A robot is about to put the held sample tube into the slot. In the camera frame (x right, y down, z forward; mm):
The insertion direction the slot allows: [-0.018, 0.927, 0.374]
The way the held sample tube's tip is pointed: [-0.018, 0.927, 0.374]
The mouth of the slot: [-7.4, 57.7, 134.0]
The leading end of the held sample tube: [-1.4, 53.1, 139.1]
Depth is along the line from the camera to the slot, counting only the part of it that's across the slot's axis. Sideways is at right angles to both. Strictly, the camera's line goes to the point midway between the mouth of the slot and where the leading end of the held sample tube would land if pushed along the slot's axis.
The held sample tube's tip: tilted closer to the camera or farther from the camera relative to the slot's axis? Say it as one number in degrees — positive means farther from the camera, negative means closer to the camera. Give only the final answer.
0
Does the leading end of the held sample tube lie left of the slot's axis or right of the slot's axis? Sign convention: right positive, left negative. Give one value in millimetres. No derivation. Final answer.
6.2
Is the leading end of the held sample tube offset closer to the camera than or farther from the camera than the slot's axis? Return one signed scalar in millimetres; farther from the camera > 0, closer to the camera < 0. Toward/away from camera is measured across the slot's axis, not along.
6.3
